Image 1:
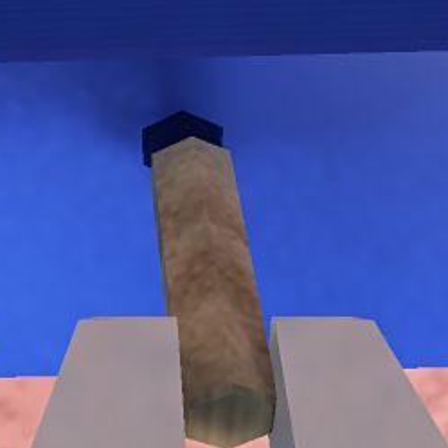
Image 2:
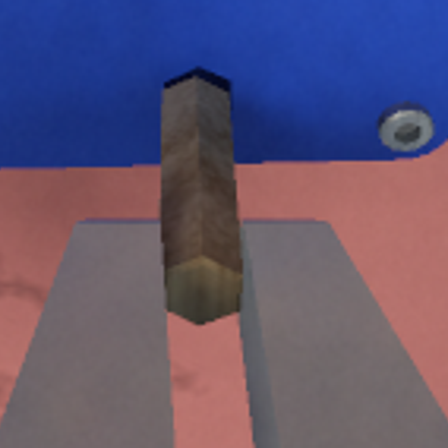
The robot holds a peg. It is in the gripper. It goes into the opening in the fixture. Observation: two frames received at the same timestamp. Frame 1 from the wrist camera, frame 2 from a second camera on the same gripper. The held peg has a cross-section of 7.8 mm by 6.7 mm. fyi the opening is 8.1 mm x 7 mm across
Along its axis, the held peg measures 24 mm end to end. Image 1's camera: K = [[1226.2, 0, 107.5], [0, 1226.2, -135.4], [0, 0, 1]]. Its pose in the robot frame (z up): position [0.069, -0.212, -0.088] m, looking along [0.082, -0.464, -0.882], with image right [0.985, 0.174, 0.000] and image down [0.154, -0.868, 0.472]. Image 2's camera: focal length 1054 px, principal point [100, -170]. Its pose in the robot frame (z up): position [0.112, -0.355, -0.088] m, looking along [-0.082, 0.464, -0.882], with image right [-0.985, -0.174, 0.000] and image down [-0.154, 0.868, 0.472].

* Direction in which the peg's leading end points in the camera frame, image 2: [0.06, -0.40, 0.91]
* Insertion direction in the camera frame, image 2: [0.00, -0.47, 0.88]

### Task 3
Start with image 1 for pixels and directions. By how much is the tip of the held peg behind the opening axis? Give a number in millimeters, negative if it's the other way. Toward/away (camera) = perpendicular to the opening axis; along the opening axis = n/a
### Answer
0.6
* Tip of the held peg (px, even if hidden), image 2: [194, 105]

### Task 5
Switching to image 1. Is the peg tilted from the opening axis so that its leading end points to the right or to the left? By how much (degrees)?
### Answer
Left, 3.1°

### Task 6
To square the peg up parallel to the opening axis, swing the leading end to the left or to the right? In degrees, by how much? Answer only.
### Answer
Right, 3.1°
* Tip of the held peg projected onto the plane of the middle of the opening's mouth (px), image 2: [193, 92]
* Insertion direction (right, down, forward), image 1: [0.00, -0.47, 0.88]
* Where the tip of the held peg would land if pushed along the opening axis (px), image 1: [188, 151]
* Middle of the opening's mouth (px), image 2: [198, 97]

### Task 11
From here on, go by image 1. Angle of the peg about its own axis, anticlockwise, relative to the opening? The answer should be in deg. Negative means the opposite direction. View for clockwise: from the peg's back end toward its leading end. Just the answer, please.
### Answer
-1.9
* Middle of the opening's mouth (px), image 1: [182, 146]

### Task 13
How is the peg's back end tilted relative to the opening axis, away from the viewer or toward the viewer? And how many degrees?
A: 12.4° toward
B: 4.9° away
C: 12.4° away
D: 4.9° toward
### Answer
B

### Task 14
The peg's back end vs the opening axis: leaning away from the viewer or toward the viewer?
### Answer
Away
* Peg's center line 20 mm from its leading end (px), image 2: [199, 255]

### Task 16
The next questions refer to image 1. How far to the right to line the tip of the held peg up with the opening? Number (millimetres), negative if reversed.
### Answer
-0.5

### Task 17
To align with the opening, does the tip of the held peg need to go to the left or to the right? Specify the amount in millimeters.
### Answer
Left, 0.5 mm
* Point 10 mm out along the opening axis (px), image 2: [206, 169]
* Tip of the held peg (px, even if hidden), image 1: [189, 165]
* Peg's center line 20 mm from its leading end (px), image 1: [221, 368]
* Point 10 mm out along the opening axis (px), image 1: [189, 229]
